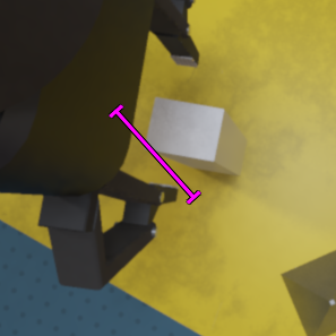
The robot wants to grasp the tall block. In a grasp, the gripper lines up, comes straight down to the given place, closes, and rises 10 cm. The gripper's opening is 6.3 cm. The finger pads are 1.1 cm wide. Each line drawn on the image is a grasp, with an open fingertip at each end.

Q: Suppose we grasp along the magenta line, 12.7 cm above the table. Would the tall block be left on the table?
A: Yes
